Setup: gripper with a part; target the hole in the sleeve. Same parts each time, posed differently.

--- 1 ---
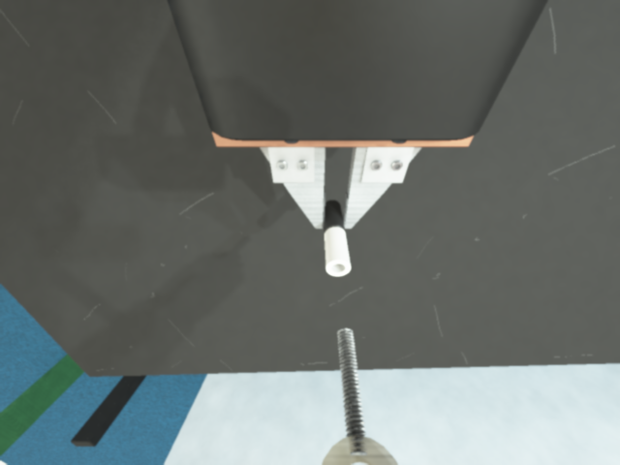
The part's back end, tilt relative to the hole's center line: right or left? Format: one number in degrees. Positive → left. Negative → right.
0
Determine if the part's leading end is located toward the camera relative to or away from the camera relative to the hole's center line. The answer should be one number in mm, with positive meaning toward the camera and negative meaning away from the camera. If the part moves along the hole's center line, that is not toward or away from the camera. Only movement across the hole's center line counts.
0.0
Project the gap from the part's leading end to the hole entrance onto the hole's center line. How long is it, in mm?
26.1 mm

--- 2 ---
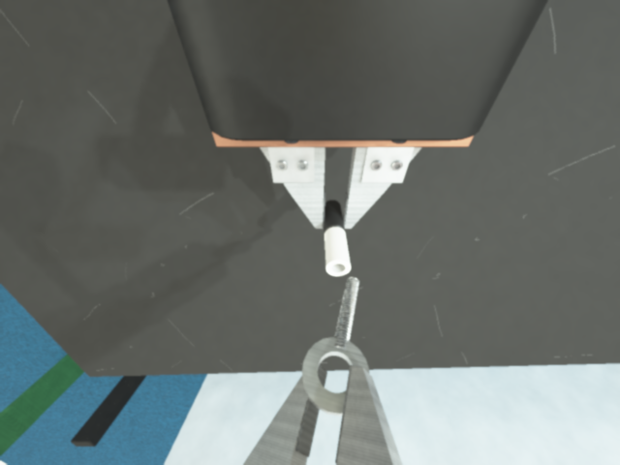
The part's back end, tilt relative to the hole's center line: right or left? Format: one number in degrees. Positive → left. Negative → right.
16
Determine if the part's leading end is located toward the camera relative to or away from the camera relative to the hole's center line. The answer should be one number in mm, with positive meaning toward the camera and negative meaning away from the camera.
-4.2
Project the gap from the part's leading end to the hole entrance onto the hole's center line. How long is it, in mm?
3.9 mm

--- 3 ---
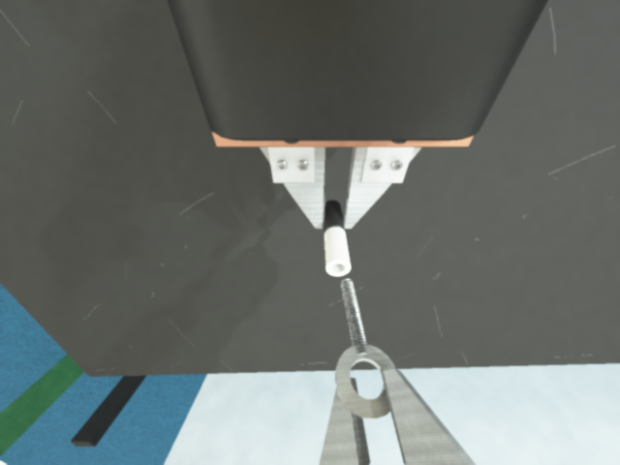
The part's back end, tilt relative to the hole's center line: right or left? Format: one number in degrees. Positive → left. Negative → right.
-4
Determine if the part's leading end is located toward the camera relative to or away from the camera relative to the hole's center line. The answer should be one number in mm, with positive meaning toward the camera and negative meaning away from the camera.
-5.8
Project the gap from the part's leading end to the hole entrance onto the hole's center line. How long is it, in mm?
2.7 mm

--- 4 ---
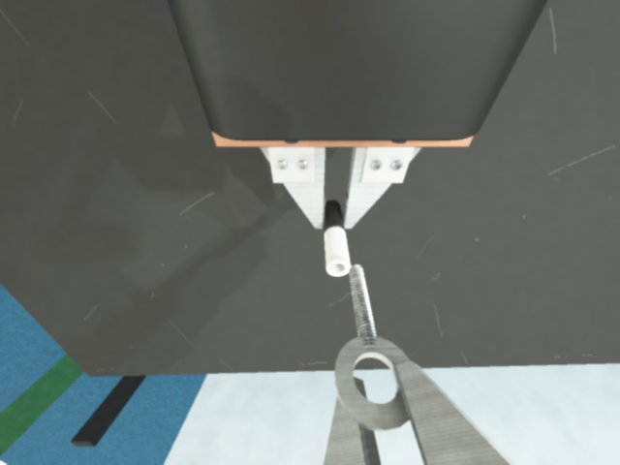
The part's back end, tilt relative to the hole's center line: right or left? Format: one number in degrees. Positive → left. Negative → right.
0
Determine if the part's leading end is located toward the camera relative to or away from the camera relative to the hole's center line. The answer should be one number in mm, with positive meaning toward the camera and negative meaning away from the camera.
7.1
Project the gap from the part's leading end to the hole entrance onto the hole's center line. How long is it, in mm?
7.2 mm

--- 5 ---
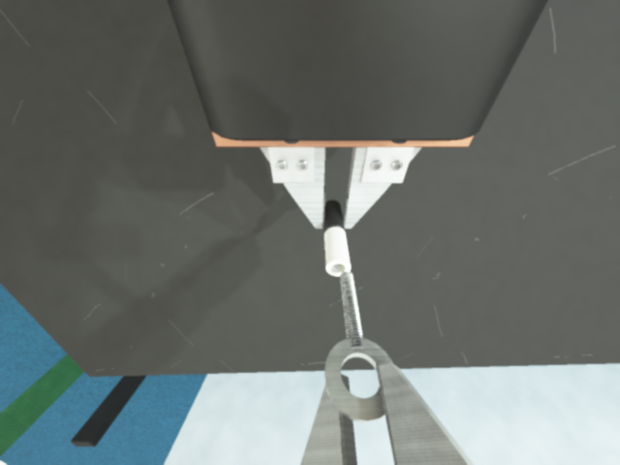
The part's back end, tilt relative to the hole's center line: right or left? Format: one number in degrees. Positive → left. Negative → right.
0
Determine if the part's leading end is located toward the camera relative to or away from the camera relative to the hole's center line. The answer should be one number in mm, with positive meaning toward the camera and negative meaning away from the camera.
1.3
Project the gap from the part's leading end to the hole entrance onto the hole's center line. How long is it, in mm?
4.6 mm
